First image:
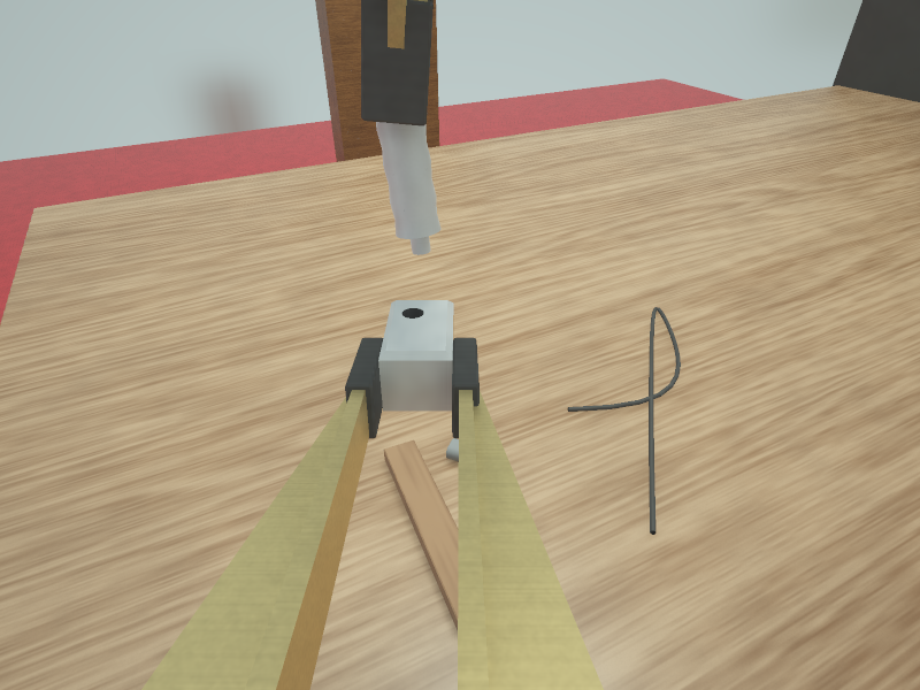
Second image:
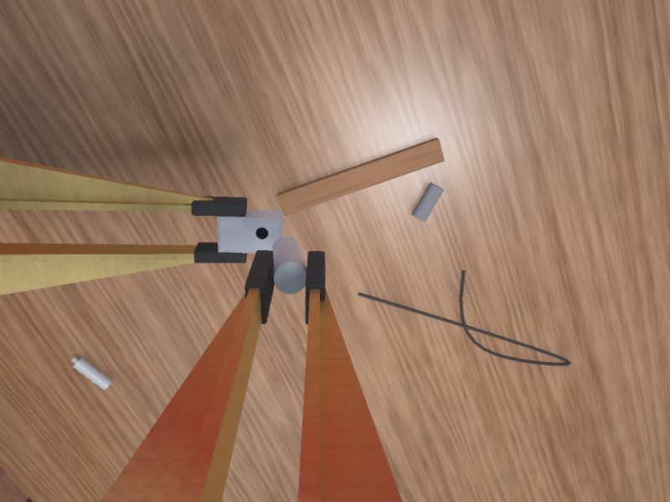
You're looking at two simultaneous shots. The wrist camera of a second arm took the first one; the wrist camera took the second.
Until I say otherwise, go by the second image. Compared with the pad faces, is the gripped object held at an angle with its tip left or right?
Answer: Left
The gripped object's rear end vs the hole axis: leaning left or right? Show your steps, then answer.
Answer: Tip at (285, 247)
30 mm back along its center line: (288, 266)
If it were straight, that would be at (282, 276)
The difference has a component of 4.0 px right
At about 2.82 px/mm, that's 4.0 / 2.82 = 1.4 mm
Its rear end leans asin(1.4 / 30) = 3° that way, so its tip points left
Answer: Right
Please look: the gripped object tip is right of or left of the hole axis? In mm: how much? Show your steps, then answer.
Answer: Tip at (285, 247), hole at (262, 233)
Gap along the axis ≈ 12.3 mm
Pushed straight in, it lands at (286, 238)
Its miss has a component of 24.7 px right
Scale that way ≈ 2.24 px/mm
Offset = 24.7 / 2.24 = 11.0 mm
Answer: 11.0 mm right
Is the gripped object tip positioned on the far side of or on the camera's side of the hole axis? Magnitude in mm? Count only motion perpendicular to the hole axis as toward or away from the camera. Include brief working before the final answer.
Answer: The second image: tip at (285, 247), hole at (262, 233)
The first image: tip at (421, 251), hole at (412, 313)
Let g be the gap along the axis, d the offset away from the second image's camera, and s the offset to the right in the second image
s ≈ 11.0 mm
In the second image it looks 3.4 mm out along the axis: 0.32 g + 0.94 d - 0.09 s = 3.4
In the first image it looks 15.8 mm out along the axis: 0.88 g - 0.11 d + 0.46 s = 15.8
Solving: g = 12.3 mm, d = 0.5 mm
Answer: 0.5 mm to the far side
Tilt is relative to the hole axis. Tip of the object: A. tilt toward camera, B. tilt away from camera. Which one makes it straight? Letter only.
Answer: A
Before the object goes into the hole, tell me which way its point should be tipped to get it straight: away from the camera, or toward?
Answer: Toward
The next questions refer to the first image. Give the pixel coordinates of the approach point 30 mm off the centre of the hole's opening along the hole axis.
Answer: (407, 196)
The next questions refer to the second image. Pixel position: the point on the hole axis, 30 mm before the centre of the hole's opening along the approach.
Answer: (255, 257)
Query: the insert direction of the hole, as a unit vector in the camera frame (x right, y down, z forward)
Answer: [-0.08, -0.35, 0.93]
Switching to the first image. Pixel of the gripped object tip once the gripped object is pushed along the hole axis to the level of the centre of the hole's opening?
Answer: (423, 294)
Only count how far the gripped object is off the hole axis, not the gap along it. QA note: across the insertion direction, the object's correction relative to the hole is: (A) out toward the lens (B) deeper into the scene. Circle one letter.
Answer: A
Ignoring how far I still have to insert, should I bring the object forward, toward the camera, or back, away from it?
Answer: I should bring it forward.
